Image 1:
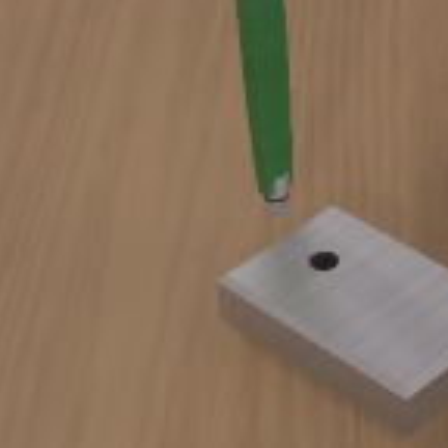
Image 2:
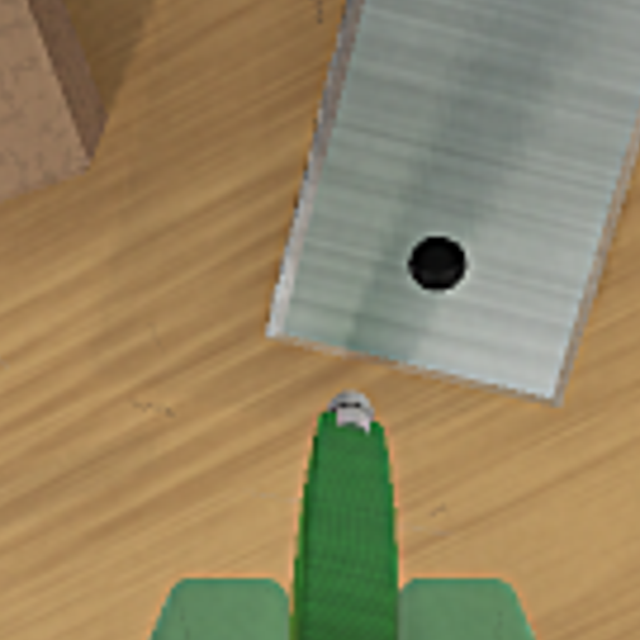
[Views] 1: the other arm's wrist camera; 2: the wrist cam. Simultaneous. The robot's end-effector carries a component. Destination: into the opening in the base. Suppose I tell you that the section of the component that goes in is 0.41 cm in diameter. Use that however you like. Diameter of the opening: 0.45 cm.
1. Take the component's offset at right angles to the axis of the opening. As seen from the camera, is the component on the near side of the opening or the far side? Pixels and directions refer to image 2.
far
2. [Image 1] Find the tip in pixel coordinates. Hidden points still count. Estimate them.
(277, 210)
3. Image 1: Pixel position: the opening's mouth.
(323, 261)
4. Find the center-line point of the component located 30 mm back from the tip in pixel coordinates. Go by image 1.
(264, 50)
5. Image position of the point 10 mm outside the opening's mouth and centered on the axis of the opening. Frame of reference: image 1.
(320, 209)
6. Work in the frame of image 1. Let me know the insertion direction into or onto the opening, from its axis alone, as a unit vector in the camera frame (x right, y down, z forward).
[0.06, 0.83, 0.56]
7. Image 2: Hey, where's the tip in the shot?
(349, 413)
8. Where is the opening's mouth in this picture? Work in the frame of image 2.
(437, 264)
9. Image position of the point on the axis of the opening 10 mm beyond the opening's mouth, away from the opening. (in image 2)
(440, 301)
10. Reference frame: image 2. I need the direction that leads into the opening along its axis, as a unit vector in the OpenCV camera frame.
[0.01, -0.40, 0.92]
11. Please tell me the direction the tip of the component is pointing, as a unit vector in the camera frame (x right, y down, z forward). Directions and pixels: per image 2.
[0.01, -0.40, 0.92]
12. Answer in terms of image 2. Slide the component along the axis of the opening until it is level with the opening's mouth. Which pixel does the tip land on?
(349, 411)
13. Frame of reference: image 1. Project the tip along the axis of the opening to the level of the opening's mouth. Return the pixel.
(277, 212)
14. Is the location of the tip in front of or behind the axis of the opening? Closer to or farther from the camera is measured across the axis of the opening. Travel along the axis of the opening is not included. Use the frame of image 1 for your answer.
Behind
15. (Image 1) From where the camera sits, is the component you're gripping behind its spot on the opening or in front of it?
Behind
